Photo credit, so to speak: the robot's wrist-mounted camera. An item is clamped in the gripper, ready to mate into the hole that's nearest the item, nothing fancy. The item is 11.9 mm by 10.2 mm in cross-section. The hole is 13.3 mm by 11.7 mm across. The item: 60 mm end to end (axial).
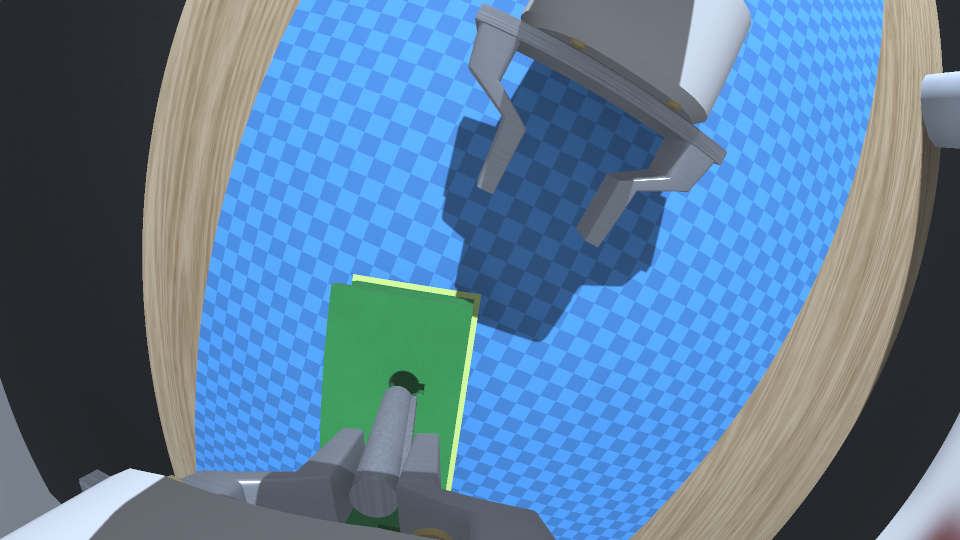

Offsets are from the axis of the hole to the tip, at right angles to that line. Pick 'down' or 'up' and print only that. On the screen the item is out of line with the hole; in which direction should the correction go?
up
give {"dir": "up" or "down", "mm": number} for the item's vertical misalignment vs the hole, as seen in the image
{"dir": "down", "mm": 2.1}
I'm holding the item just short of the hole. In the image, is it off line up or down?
down
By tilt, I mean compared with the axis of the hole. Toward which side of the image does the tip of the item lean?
Left
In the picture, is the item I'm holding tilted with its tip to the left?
Yes
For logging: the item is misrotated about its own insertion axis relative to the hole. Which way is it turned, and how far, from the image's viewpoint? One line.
counterclockwise 9 degrees
